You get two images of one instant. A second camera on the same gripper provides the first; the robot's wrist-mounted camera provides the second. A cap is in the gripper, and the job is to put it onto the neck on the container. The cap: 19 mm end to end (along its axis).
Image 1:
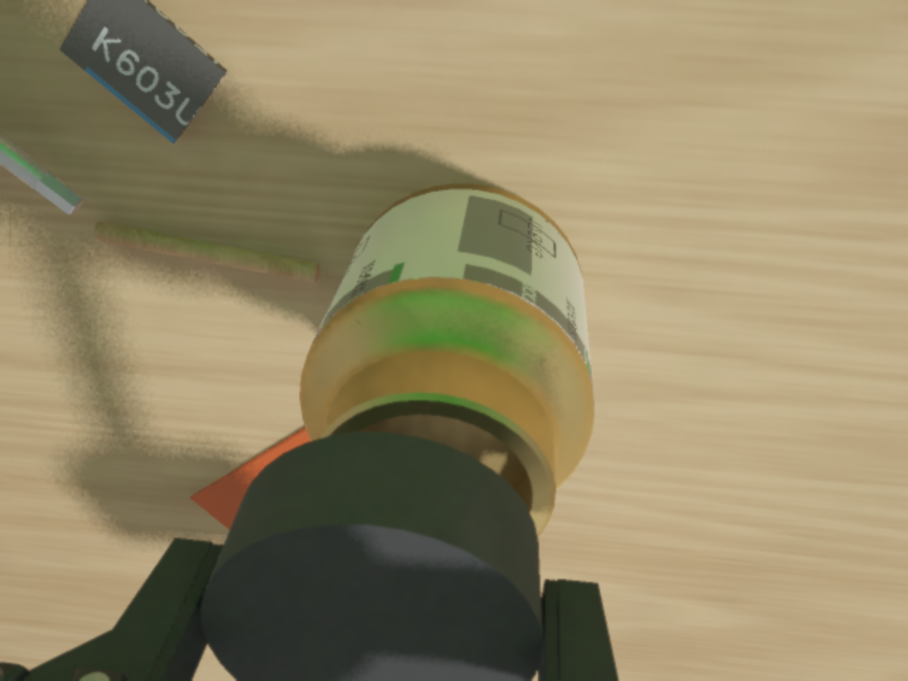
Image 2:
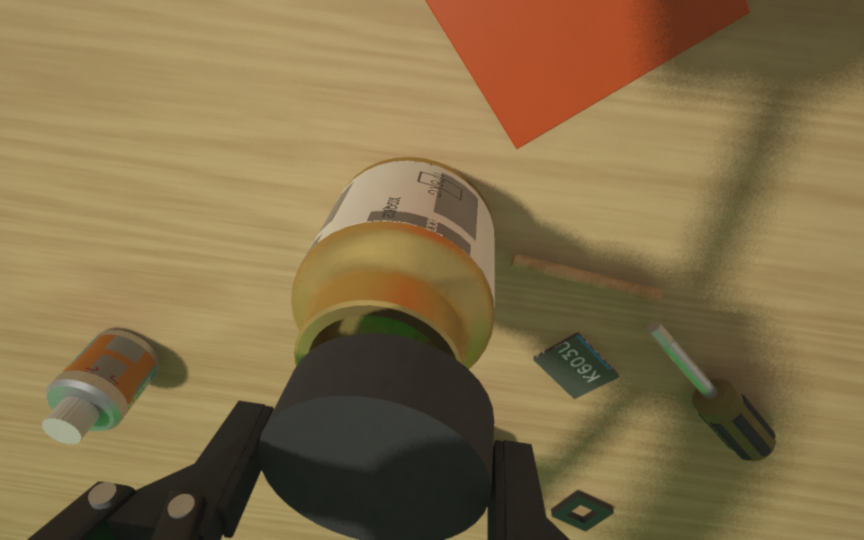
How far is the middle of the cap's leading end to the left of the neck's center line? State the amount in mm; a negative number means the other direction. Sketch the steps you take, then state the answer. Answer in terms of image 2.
Leading end at (390, 412), neck at (377, 370)
Gap along the axis ≈ 13.3 mm
Pushed straight on, it lands at (398, 374)
Its miss has a component of 21.3 px to the right
Scale that way ≈ 3.67 px/mm
Offset = 21.3 / 3.67 = 5.8 mm
So: -5.8
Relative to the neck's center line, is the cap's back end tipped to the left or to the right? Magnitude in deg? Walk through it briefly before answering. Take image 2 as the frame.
Leading end at (390, 412)
10 mm back along its center line: (381, 445)
If it were straight, that would be at (382, 445)
The difference has a component of 1.6 px to the left
At about 4.26 px/mm, that's 1.6 / 4.26 = 0.4 mm
Its back end leans asin(0.4 / 10) = 2° that way, so its leading end points to the right
So: 2 degrees left
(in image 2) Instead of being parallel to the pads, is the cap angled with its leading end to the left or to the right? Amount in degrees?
2 degrees right
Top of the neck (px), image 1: (430, 494)
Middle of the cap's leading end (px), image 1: (388, 544)
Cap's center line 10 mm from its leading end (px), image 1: (379, 593)
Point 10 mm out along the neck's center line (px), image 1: (423, 534)
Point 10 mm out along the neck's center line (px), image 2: (369, 398)
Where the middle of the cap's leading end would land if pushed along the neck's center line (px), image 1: (400, 490)
